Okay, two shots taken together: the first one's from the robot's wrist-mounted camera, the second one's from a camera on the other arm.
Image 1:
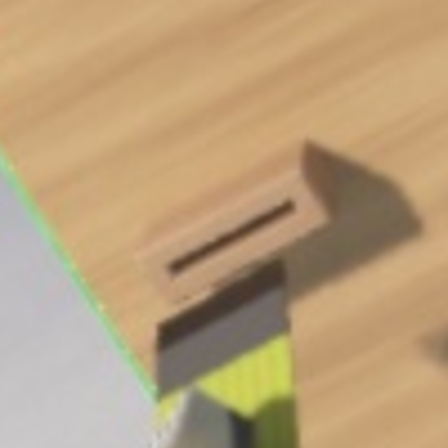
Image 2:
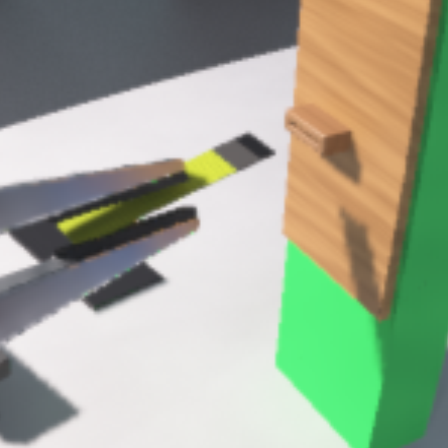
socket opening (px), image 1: [233, 240]
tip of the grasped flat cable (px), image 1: [219, 294]
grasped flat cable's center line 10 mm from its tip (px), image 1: [222, 371]
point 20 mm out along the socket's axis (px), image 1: [206, 344]
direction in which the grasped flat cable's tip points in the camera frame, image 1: [-0.06, -0.44, 0.89]
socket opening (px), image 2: [303, 132]
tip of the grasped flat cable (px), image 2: [262, 142]
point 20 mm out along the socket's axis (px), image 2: [226, 151]
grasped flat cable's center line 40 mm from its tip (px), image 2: [100, 219]
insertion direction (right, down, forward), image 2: [0.88, -0.32, 0.36]
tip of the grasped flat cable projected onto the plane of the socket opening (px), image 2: [303, 132]
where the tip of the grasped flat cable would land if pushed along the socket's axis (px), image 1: [233, 240]
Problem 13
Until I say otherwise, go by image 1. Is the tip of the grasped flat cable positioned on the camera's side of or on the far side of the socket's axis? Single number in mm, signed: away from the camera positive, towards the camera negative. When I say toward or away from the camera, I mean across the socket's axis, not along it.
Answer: 0.0
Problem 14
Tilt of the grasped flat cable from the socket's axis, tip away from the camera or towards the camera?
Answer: towards
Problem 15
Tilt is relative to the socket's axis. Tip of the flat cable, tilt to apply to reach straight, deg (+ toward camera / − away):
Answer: -8°
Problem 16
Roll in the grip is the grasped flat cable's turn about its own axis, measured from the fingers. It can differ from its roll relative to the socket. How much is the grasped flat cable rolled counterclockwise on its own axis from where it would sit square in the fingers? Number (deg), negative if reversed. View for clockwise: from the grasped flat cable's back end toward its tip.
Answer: -26
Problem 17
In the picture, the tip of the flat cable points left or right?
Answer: left
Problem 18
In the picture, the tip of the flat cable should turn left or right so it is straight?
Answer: right
